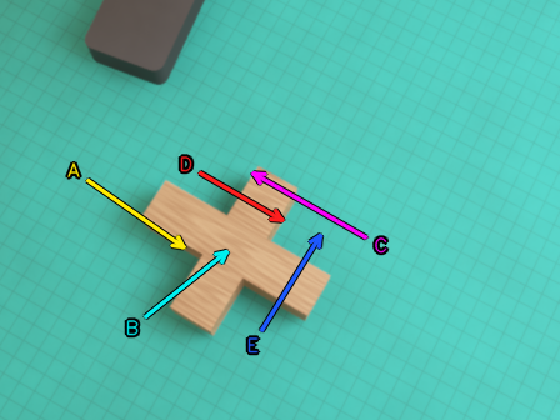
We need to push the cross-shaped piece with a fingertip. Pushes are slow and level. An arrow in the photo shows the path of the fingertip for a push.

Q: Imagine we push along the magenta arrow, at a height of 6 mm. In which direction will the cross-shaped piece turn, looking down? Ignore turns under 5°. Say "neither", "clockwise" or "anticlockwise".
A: anticlockwise
